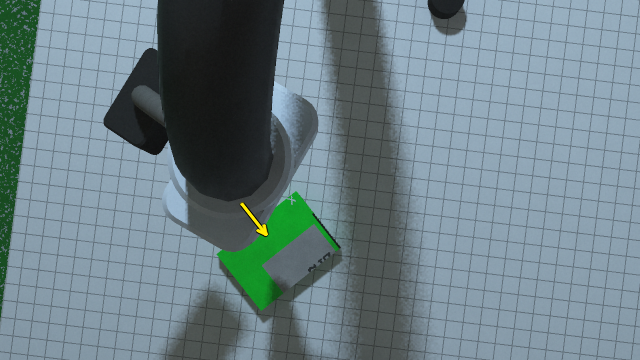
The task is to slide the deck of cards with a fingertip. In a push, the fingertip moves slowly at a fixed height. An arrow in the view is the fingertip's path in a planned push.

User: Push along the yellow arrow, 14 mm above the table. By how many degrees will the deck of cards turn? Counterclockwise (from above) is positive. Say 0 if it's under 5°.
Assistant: 0
